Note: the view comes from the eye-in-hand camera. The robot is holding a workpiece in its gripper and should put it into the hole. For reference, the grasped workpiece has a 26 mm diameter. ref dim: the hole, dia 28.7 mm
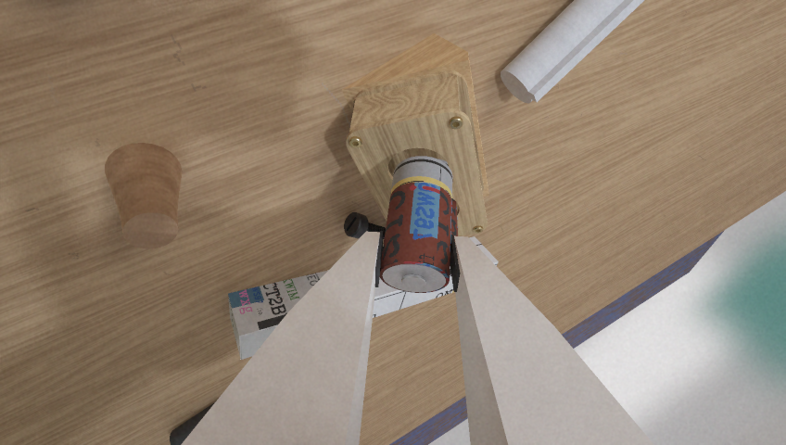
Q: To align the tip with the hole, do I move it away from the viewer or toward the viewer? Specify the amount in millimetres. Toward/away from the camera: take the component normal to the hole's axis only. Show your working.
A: Tip at (422, 176), hole at (418, 170)
Gap along the axis ≈ 9.2 mm
Pushed straight in, it lands at (423, 161)
Its miss has a component of 9.6 px toward the viewer
Scale that way ≈ 1.51 px/mm
Offset = 9.6 / 1.51 = 6.4 mm
=> away, 6.4 mm

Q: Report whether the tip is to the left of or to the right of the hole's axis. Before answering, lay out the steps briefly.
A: Tip at (422, 176), hole at (418, 170)
Gap along the axis ≈ 9.2 mm
Pushed straight in, it lands at (423, 161)
Its miss has a component of 5.0 px to the right
Scale that way ≈ 2.16 px/mm
Offset = 5.0 / 2.16 = 2.3 mm
=> right

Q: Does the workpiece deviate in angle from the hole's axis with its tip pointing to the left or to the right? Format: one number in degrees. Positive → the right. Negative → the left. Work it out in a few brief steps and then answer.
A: Tip at (422, 176)
50 mm back along its center line: (413, 279)
If it were straight, that would be at (421, 278)
The difference has a component of 7.1 px to the left
At about 2.73 px/mm, that's 7.1 / 2.73 = 2.6 mm
Its tail end leans asin(2.6 / 50) = 3° that way, so its tip points to the right
=> 3
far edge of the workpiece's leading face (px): (422, 194)
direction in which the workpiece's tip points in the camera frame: [0.11, -0.83, 0.55]
